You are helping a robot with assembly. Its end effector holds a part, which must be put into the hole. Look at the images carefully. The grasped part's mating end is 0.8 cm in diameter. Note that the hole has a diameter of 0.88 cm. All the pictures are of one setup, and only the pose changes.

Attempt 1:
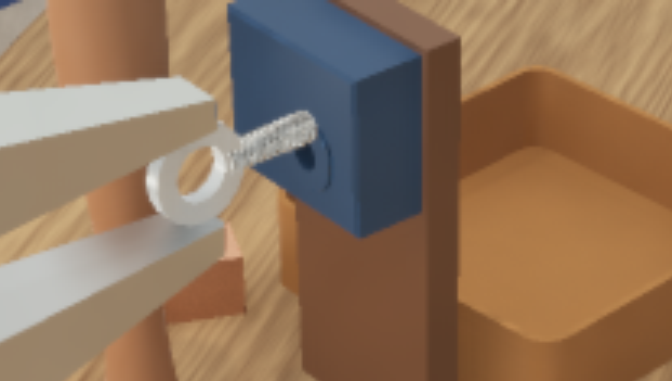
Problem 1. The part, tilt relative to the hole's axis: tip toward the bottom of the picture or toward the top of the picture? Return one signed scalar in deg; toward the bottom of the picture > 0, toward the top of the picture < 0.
0
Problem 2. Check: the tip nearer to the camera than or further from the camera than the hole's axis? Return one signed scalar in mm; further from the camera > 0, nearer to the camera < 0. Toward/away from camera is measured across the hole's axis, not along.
-17.5
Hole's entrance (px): [304, 154]
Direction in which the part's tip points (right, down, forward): [0.77, -0.44, 0.47]

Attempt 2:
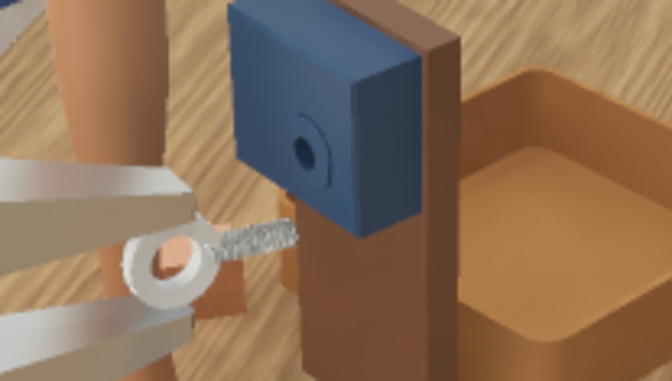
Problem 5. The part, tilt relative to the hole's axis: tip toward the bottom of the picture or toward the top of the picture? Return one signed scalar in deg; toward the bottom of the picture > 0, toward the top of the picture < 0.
9
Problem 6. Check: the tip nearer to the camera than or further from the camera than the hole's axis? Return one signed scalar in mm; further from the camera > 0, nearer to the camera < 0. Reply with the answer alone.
12.6
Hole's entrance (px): [304, 154]
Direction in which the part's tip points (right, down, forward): [0.85, -0.29, 0.44]

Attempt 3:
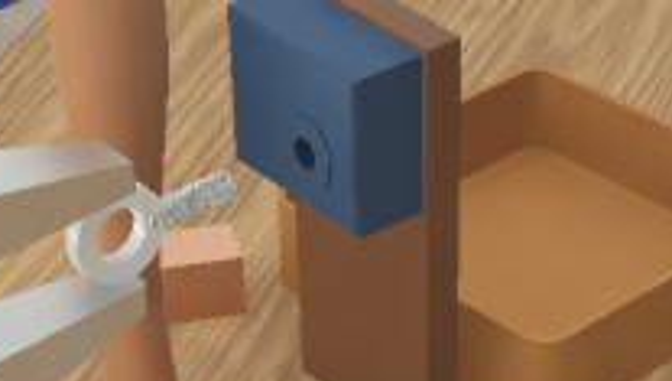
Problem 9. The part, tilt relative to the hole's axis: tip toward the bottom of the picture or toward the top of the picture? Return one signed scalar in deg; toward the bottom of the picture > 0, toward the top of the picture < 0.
0
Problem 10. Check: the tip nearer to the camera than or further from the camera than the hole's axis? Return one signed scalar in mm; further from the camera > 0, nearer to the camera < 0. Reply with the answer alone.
0.0
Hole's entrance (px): [304, 154]
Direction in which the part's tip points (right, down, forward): [0.77, -0.44, 0.47]

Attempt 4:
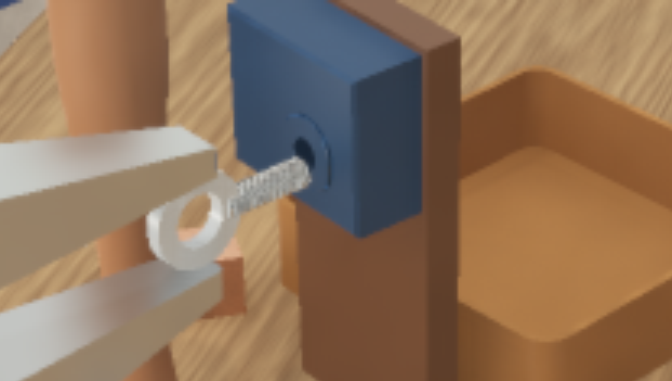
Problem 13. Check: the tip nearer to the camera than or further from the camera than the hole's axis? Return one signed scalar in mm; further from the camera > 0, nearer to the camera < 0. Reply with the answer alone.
-2.7
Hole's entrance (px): [304, 154]
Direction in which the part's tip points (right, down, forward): [0.74, -0.45, 0.50]

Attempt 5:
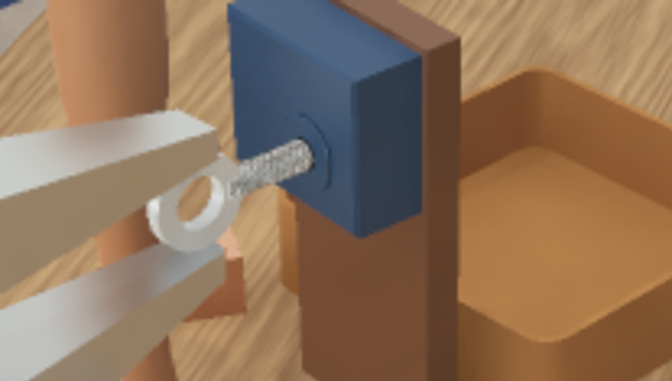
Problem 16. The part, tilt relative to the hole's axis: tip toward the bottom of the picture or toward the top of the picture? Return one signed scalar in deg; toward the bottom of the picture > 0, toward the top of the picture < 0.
0
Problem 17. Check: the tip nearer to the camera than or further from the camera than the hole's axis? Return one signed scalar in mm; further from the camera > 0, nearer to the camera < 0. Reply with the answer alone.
0.1
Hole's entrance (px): [304, 154]
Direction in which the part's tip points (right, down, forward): [0.77, -0.44, 0.47]

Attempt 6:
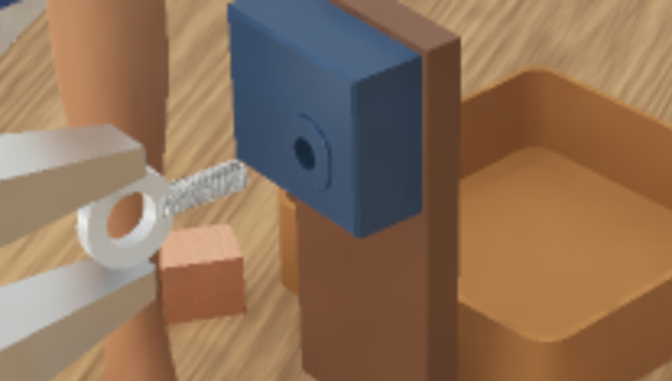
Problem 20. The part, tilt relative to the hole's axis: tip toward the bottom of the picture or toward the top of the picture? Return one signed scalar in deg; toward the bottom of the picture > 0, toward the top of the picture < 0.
2
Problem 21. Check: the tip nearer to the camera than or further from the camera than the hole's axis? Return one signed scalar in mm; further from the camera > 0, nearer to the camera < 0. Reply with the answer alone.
2.1
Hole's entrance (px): [304, 154]
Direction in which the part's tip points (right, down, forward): [0.78, -0.41, 0.47]

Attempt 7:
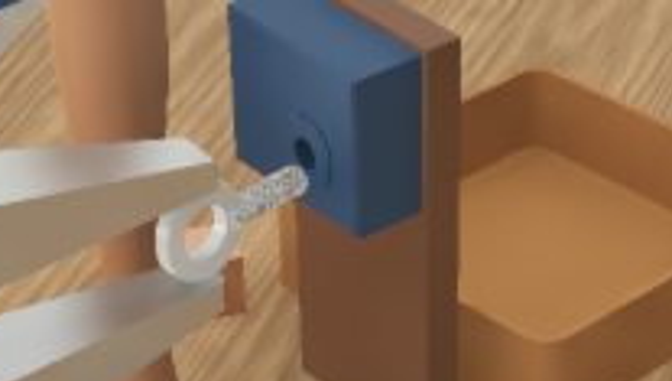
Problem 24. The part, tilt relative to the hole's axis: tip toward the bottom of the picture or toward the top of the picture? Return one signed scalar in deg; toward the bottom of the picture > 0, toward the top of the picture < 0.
-3
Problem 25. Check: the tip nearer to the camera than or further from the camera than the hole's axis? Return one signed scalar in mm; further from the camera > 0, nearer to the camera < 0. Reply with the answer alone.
6.3
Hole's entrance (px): [304, 154]
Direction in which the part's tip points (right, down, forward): [0.69, -0.49, 0.53]

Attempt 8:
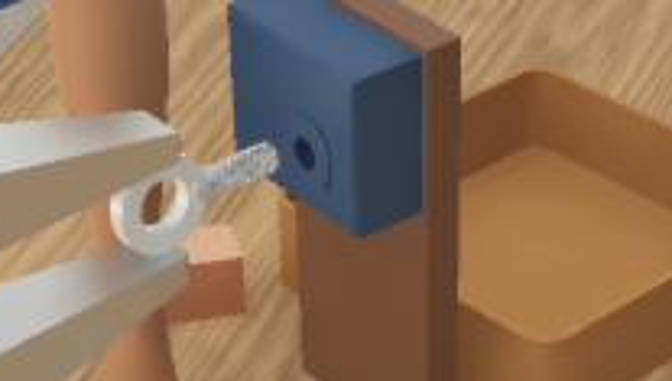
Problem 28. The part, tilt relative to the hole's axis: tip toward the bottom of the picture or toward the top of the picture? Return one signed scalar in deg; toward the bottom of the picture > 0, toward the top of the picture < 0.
0
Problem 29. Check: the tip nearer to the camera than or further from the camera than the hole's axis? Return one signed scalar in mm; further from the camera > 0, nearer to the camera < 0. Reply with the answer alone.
-1.8
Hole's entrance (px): [304, 154]
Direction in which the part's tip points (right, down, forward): [0.77, -0.44, 0.47]
